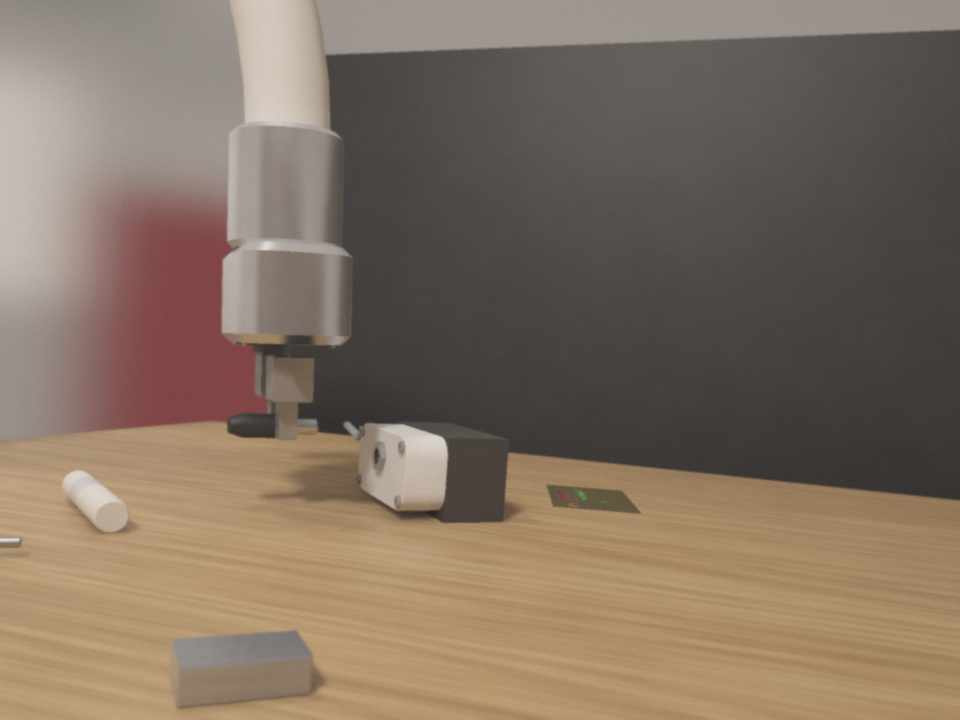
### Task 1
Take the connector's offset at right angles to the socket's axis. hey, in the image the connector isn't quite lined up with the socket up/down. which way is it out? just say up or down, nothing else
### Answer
up
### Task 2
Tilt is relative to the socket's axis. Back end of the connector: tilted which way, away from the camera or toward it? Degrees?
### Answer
Toward the camera, 5°
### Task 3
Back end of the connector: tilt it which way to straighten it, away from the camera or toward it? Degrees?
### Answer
Away from the camera, 5°
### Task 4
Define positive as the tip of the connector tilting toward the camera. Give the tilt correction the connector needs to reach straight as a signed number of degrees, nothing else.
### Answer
5
